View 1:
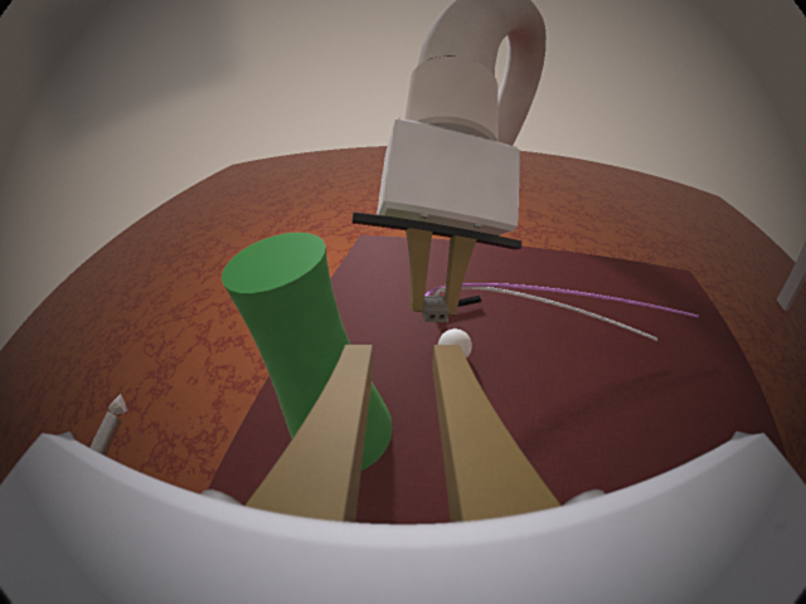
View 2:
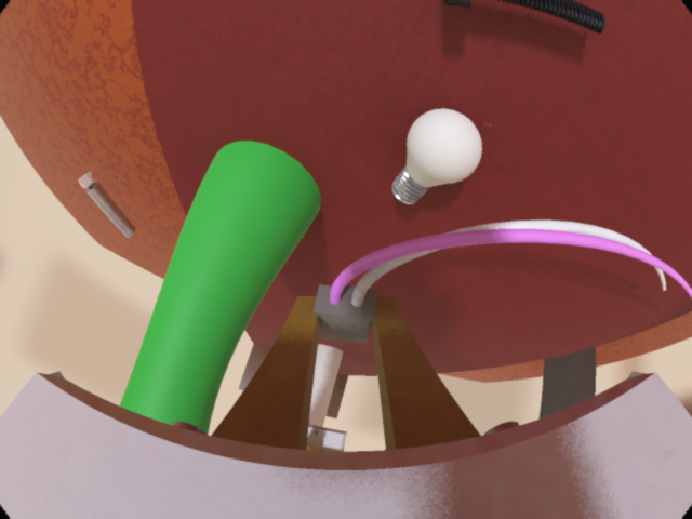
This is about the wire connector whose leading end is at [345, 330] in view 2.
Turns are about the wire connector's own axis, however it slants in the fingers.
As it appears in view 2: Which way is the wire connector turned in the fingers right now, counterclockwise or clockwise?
clockwise
